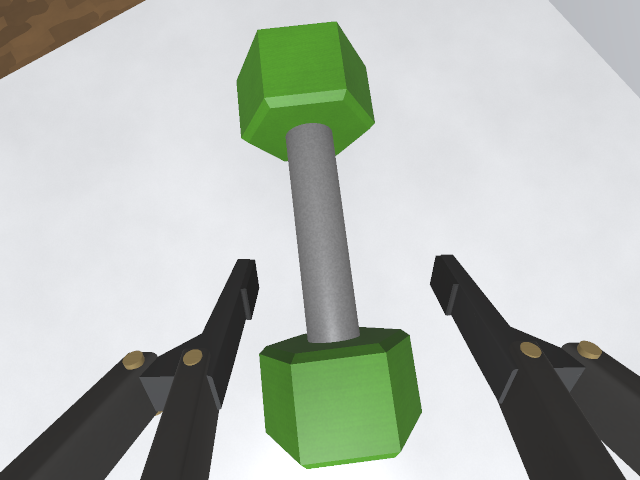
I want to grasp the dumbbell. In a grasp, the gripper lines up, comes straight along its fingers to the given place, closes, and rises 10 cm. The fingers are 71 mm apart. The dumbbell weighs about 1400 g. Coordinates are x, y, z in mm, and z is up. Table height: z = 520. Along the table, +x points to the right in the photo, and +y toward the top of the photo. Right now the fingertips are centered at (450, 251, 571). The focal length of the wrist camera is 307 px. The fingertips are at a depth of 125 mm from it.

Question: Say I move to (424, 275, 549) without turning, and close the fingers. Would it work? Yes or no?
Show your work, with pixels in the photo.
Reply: Open fingertips: (214, 228) and (359, 224)
Their height above the table: 29 mm
Way in: clear.
The fingers overlap it by 23 mm from their tips.
Width at the pads: 23 mm
Once gripped, the pads press on it head-on.
Weight: about 1400 g
Center of mass: (320, 231)
The pads can hold that.
Answer: Yes
